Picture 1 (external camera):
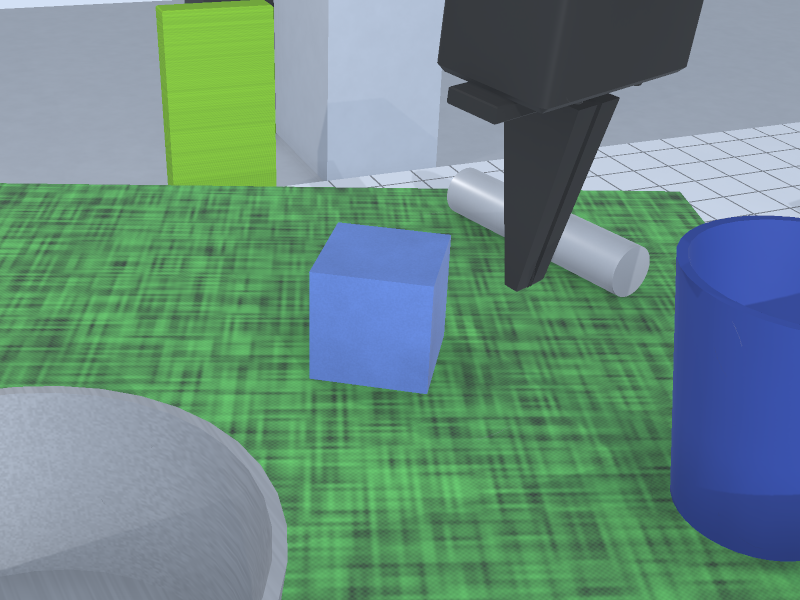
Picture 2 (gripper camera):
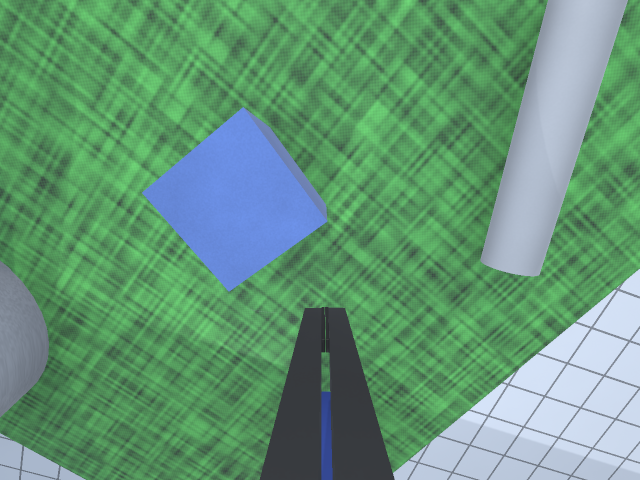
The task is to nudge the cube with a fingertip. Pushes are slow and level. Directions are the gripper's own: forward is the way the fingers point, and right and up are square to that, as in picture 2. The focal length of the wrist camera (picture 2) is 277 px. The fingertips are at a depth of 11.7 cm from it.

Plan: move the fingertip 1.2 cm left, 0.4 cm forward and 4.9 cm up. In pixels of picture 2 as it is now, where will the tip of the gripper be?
(290, 195)

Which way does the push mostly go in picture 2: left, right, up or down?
up

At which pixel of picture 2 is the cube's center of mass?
(251, 199)

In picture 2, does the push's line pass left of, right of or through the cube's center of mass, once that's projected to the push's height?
Right of it

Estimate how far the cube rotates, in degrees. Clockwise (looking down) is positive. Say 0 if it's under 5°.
-28

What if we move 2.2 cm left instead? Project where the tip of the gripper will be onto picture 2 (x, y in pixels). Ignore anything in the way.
(274, 312)

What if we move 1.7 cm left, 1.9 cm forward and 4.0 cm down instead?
(293, 356)
